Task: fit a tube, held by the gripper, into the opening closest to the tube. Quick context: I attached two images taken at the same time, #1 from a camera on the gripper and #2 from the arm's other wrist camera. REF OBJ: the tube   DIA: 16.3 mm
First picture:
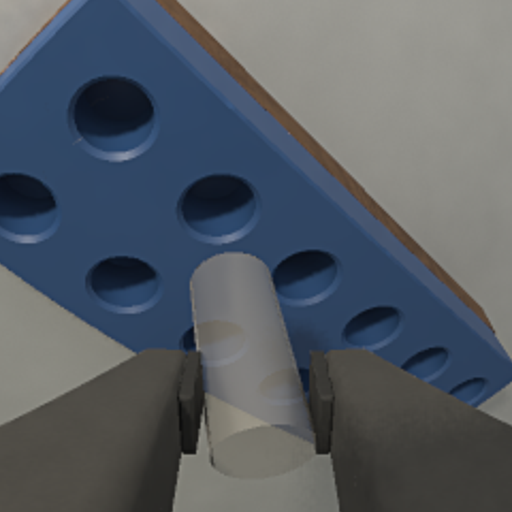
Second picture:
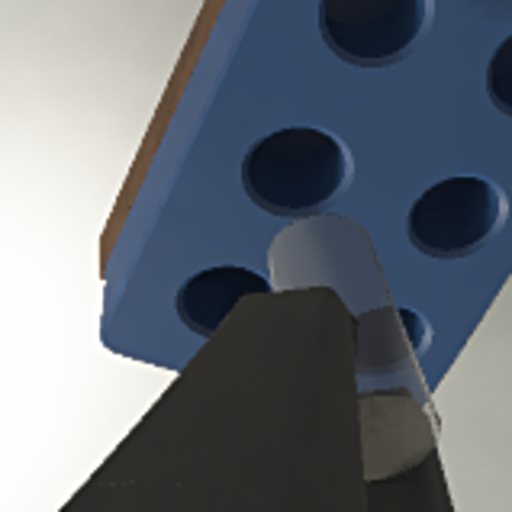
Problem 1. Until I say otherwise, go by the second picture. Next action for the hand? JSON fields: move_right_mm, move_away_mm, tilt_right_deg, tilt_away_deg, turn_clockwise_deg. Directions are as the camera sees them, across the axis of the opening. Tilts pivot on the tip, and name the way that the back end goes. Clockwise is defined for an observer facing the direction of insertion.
{"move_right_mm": -0.2, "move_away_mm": -0.5, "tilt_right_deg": 0, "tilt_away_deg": 0, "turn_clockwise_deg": 0}
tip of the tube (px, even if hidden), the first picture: (230, 280)
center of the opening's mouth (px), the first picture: (219, 210)
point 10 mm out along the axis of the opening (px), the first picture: (224, 235)
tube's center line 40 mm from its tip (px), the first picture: (263, 446)
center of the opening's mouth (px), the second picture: (297, 172)
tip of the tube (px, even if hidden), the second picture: (320, 252)
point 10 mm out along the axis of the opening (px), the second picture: (305, 200)
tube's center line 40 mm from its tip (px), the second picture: (370, 432)
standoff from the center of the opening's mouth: 25.3 mm
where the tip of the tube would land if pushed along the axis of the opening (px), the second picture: (299, 174)
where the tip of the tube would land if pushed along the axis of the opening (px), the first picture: (217, 210)
